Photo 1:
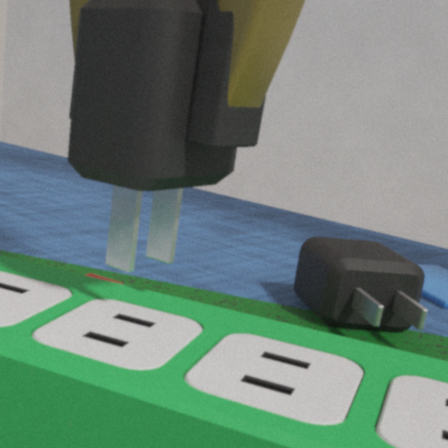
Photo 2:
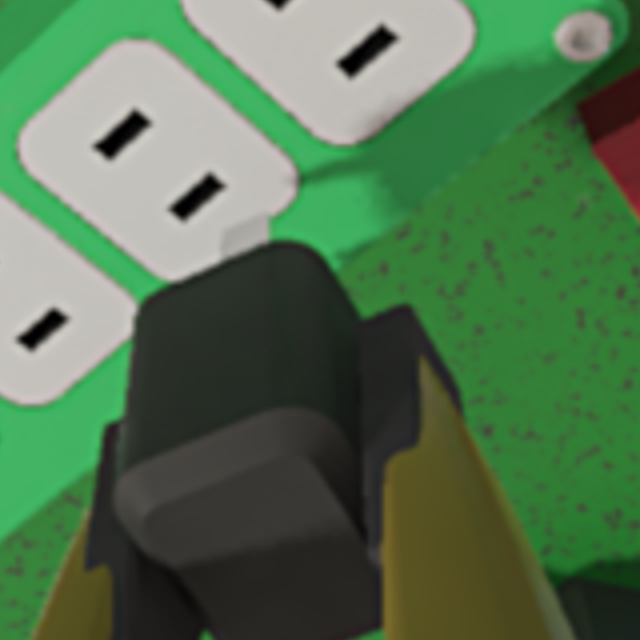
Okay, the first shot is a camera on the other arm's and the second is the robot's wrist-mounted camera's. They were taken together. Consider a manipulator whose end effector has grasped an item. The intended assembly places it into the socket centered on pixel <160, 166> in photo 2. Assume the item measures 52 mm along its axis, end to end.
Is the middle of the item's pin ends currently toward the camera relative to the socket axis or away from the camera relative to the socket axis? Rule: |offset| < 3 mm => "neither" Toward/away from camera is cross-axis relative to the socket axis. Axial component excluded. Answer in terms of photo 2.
away

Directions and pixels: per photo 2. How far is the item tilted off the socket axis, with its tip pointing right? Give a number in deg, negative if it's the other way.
0

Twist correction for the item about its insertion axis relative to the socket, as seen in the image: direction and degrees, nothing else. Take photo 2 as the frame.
counterclockwise 17°

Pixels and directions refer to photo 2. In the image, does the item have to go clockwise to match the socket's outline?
No.

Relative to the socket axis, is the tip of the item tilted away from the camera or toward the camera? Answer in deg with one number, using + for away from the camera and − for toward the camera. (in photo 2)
0
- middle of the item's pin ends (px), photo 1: (139, 264)
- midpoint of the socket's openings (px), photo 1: (120, 329)
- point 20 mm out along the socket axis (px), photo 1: (131, 226)
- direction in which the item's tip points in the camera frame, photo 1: [-0.07, 0.96, 0.28]
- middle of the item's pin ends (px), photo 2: (271, 261)
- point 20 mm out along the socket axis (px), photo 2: (151, 256)
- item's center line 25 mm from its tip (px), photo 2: (274, 390)
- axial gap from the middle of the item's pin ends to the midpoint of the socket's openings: 8.7 mm
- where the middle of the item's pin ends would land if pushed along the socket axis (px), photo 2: (270, 223)
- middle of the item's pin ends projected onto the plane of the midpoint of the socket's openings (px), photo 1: (135, 304)

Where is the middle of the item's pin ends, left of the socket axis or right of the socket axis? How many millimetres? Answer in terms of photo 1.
2.4 mm right

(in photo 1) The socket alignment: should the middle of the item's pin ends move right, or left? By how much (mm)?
2.4 mm left

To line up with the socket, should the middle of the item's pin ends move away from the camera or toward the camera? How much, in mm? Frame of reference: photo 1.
16.0 mm toward

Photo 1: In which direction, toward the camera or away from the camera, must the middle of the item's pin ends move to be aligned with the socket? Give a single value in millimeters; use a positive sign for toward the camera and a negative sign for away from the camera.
16.0
